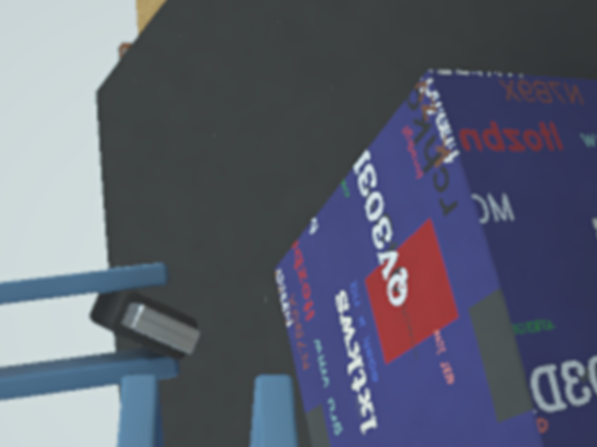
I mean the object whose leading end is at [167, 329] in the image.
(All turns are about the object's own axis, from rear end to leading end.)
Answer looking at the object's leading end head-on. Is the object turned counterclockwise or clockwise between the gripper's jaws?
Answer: Clockwise
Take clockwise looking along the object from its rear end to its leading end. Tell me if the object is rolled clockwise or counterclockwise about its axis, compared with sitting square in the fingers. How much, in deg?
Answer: Counterclockwise, 31 degrees
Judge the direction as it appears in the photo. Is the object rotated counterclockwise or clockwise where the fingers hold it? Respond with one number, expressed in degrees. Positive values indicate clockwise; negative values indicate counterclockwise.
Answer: 31
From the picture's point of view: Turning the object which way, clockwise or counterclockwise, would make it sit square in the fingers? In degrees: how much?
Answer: Counterclockwise, 31 degrees
